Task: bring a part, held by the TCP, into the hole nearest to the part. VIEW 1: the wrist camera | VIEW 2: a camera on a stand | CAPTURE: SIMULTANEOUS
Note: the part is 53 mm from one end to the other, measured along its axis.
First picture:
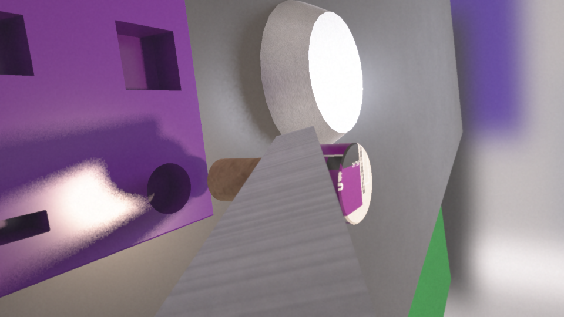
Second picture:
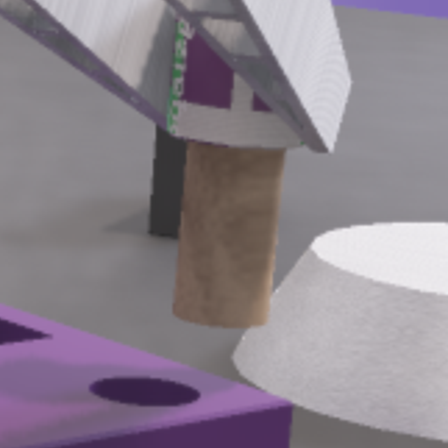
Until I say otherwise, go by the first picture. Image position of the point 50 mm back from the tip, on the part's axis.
(346, 182)
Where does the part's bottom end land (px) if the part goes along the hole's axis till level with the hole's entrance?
(204, 179)
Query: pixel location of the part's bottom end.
(223, 179)
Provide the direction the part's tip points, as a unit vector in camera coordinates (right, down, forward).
[-0.81, 0.02, 0.58]
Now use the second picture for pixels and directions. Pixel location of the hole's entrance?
(144, 391)
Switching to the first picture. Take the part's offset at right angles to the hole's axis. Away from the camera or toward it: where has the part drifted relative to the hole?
Away from it
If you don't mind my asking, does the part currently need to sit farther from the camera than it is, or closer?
closer
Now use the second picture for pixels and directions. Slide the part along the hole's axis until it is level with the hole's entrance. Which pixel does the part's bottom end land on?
(214, 379)
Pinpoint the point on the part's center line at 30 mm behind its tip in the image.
(238, 133)
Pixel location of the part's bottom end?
(220, 316)
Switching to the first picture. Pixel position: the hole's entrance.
(170, 188)
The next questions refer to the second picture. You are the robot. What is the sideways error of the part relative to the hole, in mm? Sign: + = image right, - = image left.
+11.2 mm
